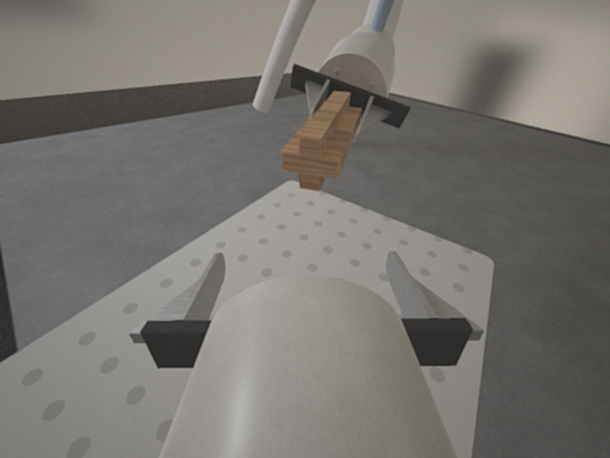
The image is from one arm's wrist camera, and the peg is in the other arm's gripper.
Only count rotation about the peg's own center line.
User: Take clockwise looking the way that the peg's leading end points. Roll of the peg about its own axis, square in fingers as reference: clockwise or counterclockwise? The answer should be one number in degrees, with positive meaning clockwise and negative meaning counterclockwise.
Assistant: +14
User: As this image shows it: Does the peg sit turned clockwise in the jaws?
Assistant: No
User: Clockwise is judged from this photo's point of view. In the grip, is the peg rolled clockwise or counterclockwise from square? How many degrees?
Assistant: Counterclockwise, 14°
